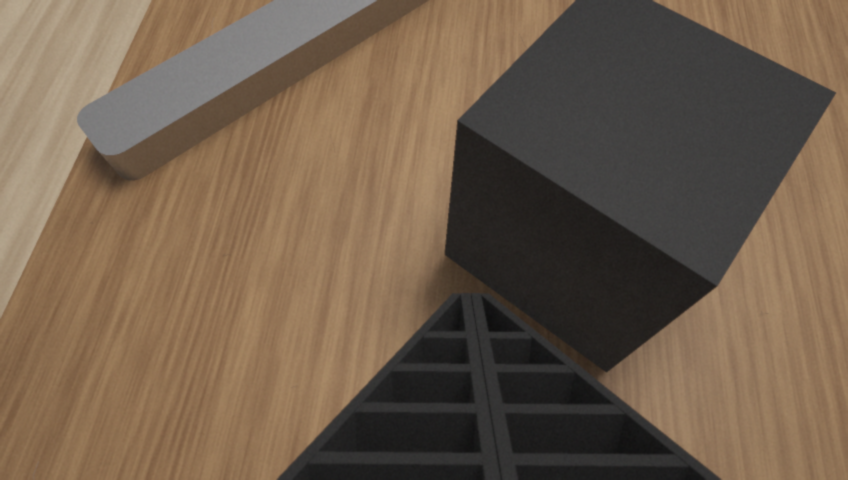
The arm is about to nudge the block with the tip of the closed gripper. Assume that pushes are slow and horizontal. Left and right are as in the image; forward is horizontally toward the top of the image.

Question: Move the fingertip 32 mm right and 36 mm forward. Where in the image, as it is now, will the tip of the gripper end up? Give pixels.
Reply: (600, 176)

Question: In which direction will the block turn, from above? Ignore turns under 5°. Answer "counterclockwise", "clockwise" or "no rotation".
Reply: no rotation

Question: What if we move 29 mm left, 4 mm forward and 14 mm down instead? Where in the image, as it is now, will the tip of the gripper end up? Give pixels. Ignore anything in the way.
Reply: (339, 321)

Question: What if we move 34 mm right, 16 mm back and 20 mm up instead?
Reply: (690, 379)

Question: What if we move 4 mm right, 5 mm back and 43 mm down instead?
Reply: (471, 388)

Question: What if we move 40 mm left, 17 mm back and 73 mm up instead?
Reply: (29, 234)

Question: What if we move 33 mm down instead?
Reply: (458, 361)

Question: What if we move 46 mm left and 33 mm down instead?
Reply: (281, 361)

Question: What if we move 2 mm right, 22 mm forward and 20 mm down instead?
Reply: (469, 262)
